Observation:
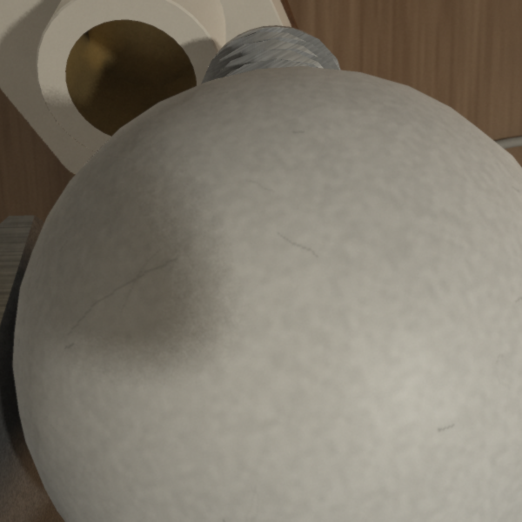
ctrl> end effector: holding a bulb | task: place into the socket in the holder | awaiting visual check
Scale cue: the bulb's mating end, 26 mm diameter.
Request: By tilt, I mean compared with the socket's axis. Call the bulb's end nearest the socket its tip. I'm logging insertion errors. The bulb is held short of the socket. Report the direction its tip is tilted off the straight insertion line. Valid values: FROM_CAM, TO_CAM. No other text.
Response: FROM_CAM

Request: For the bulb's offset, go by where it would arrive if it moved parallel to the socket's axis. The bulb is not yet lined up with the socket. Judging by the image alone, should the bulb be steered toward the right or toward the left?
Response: Toward the left

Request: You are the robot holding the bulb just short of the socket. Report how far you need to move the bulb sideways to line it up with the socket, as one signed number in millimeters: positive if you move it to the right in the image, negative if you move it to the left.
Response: -26.7 mm

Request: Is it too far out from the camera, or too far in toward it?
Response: Too far in toward the camera, 9.0 mm.
